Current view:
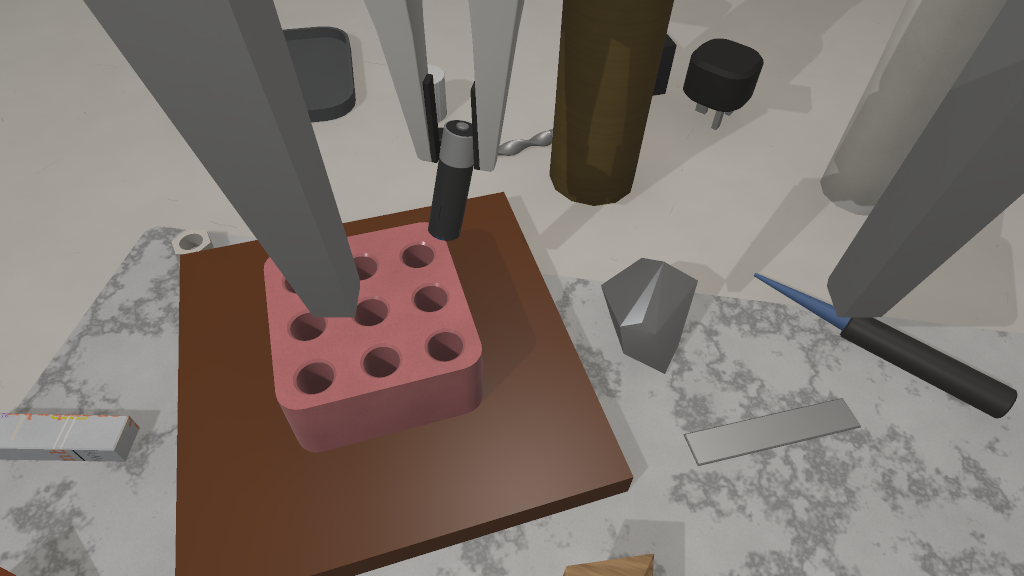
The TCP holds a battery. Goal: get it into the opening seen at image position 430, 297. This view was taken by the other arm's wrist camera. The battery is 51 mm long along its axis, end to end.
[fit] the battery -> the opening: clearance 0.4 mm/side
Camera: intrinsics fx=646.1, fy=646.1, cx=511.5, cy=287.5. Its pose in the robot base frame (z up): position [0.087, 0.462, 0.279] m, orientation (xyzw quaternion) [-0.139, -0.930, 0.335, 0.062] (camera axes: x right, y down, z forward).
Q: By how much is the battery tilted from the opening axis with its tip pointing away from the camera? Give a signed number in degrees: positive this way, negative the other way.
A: -9
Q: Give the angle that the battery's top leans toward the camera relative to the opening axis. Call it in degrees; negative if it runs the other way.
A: -9
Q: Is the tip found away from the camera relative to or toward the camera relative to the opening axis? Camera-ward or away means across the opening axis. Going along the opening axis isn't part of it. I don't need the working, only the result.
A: Away
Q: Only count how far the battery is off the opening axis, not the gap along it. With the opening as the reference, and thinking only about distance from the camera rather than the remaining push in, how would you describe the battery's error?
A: Further from the camera than the target
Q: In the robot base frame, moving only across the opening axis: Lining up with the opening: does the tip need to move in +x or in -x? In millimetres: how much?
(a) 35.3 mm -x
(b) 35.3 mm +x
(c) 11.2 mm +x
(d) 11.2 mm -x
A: c
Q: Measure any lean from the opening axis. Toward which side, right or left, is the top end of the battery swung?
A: right
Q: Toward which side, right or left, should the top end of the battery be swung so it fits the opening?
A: left
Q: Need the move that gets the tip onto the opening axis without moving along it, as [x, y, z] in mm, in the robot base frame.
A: [11.2, 14.5, 0.0]
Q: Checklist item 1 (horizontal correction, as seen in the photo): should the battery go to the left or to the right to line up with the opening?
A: Left
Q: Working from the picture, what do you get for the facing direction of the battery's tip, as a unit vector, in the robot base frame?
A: [0.23, 0.11, -0.97]
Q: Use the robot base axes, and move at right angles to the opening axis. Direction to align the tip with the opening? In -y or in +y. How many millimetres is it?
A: 14.5 mm +y
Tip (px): [444, 231]
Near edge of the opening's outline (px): [431, 310]
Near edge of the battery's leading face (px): [445, 241]
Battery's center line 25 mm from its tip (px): [452, 182]
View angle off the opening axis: 39 degrees
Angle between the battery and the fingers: 18 degrees
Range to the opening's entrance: 29.3 cm
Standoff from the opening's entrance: 24.5 mm
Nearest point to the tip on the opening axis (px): [426, 260]
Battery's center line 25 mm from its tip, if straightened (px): [440, 188]
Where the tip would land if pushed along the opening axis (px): [447, 268]
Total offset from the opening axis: 18.3 mm
